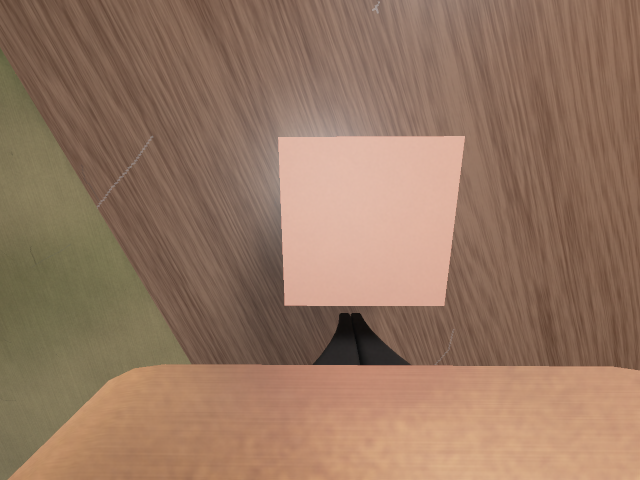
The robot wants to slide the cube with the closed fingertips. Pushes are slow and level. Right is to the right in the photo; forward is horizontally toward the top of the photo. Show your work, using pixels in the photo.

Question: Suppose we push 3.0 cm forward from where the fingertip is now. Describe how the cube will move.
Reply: Center of mass: [356, 214]
Path: [349, 322] to [351, 246]
The line of the push goes through the center of mass.
That leaves almost no lever to turn it.
Answer: It slides along with almost no turn.
